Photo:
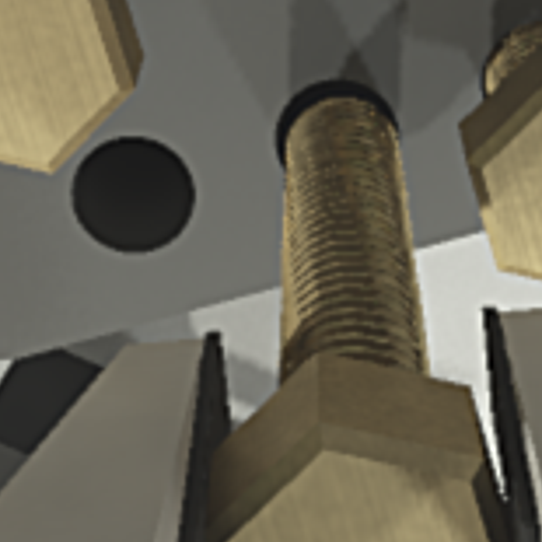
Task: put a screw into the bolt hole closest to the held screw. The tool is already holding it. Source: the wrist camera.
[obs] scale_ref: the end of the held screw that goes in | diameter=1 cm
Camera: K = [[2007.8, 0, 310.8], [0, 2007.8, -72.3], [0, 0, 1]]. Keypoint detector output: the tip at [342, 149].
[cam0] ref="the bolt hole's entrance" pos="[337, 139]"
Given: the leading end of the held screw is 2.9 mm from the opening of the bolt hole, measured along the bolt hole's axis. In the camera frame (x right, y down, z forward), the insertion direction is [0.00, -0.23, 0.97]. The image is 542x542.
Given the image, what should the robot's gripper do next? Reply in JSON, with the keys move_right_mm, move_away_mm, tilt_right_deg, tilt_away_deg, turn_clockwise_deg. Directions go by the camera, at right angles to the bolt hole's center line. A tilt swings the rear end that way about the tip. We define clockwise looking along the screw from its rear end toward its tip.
{"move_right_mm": -0.4, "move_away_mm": 0.1, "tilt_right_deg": 0, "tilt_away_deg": 0, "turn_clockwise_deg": 0}
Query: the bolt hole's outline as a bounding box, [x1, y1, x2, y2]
[274, 79, 399, 197]
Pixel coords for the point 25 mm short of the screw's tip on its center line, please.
[348, 262]
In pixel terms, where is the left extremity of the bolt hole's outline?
[274, 141]
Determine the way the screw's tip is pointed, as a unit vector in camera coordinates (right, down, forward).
[0.00, -0.23, 0.97]
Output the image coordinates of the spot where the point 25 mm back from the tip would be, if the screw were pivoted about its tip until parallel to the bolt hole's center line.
[346, 263]
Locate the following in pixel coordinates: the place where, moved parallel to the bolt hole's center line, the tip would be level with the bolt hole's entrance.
[341, 138]
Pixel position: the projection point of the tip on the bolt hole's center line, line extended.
[337, 150]
